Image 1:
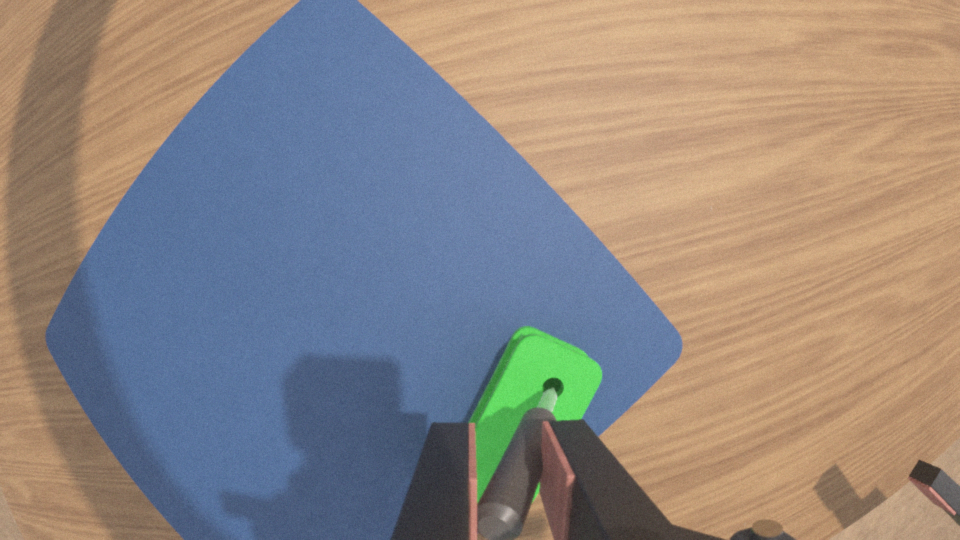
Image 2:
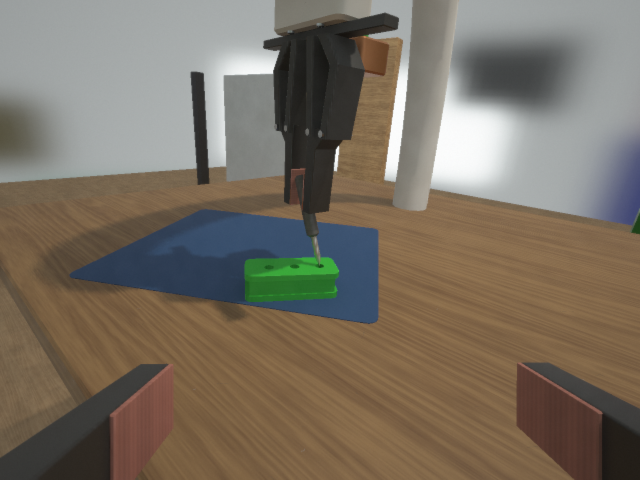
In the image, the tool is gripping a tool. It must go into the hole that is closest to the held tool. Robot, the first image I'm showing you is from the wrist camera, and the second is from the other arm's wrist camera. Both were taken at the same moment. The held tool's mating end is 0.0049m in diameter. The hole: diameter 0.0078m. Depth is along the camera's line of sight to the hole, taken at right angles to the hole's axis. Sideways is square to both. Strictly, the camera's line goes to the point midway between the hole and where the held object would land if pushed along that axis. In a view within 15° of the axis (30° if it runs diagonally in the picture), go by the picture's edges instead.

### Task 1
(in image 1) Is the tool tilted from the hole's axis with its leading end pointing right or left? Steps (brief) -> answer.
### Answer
Leading end at (553, 388)
50 mm back along its center line: (522, 464)
If it were straight, that would be at (586, 446)
The difference has a component of 64.7 px left
At about 4.17 px/mm, that's 64.7 / 4.17 = 15.5 mm
Its tail end leans asin(15.5 / 50) = 18° that way, so its leading end points right
So: Right
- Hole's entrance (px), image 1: (552, 388)
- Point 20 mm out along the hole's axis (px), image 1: (563, 406)
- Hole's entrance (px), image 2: (319, 265)
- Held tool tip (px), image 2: (319, 265)
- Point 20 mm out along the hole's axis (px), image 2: (321, 243)
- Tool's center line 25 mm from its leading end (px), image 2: (313, 236)
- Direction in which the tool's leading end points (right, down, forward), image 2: [0.20, 0.96, 0.17]
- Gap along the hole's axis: 0.3 mm
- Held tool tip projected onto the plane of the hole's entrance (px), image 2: (319, 265)
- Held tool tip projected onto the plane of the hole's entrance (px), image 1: (552, 388)

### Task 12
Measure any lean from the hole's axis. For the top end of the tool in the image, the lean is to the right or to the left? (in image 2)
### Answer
left

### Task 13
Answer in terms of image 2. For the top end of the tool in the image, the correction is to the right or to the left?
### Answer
right
